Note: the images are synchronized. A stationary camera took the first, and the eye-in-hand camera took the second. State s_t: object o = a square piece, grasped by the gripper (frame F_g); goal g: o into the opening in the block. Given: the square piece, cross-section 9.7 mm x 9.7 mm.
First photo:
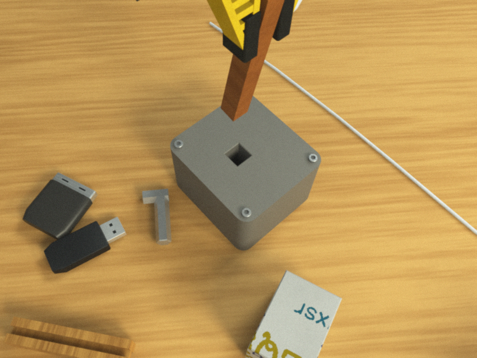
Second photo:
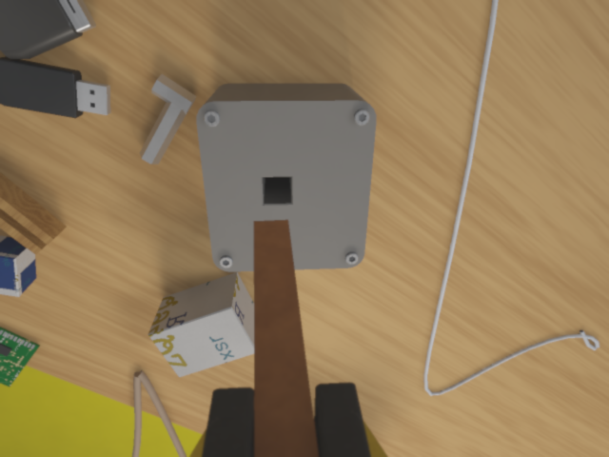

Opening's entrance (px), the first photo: x=238, y=154
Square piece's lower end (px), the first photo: x=233, y=110
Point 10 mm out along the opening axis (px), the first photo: x=238, y=144
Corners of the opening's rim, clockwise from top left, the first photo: x=224, y=153, x=238, y=143, x=251, y=155, x=237, y=166
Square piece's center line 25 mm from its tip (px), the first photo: x=242, y=80
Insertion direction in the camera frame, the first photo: [-0.03, 0.48, 0.87]
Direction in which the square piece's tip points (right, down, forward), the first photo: [-0.16, 0.41, 0.90]
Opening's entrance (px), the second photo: x=277, y=190
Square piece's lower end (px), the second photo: x=271, y=233
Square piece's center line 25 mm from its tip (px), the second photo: x=275, y=296
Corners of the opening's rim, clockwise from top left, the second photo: x=262, y=177, x=291, y=176, x=291, y=203, x=263, y=204
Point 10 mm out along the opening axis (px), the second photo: x=277, y=201
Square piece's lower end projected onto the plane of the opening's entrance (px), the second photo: x=272, y=183
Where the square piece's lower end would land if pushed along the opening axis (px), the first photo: x=232, y=152
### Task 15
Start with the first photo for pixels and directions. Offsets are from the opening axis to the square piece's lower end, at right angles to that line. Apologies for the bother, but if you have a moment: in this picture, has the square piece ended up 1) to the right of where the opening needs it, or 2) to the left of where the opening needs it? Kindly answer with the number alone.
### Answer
2
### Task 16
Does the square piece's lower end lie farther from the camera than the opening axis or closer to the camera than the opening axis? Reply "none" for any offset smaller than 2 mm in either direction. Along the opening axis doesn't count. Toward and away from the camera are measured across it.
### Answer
none
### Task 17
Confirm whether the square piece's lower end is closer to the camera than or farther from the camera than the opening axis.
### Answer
Farther
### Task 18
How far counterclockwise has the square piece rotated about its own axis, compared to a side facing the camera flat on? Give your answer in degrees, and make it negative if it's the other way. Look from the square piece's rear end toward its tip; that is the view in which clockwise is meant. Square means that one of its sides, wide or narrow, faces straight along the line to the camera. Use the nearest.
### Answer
-35
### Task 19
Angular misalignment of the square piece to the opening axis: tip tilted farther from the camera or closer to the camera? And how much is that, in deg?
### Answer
4° farther
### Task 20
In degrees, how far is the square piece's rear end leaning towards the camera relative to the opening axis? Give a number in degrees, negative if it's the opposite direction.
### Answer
+4
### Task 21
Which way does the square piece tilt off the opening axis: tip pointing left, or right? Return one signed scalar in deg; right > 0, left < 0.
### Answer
-8
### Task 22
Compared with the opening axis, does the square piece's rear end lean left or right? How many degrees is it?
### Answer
8° right
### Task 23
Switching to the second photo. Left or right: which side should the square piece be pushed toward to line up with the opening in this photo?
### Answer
right
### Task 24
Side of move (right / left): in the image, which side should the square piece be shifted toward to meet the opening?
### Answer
Right
